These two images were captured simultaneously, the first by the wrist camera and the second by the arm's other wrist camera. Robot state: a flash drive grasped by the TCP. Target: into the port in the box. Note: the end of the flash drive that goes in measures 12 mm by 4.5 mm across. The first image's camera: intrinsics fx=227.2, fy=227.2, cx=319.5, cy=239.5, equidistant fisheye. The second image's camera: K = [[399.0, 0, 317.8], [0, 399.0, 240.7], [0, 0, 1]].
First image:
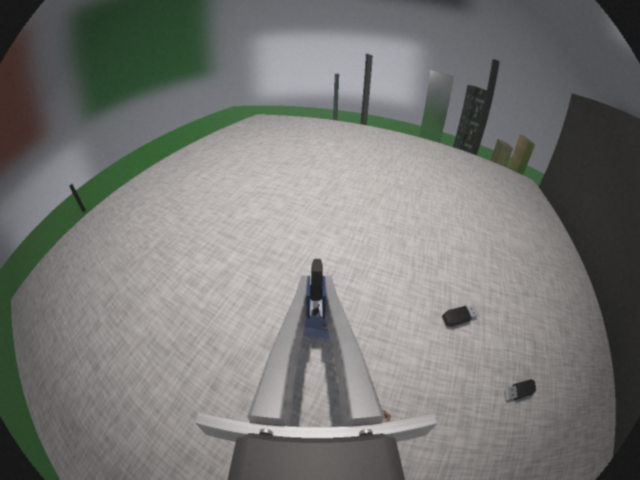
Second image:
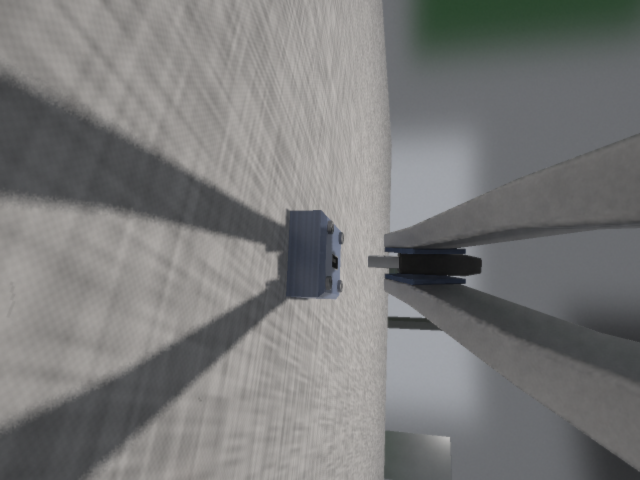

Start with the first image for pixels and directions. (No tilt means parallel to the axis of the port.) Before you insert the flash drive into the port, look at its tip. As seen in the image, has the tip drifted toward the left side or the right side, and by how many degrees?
The left side, 2 degrees

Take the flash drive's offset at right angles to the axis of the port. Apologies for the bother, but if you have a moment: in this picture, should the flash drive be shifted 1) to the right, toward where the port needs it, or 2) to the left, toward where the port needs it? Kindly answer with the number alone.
1

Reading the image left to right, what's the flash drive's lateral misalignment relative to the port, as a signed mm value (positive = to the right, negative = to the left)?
-0.7 mm

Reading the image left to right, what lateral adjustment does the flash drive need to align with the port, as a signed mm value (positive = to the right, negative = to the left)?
+0.7 mm

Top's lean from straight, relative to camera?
5° away from the camera.

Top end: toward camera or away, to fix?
toward

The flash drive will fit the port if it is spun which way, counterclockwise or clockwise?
clockwise

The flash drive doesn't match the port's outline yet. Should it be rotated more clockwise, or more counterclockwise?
It should be rotated more clockwise.
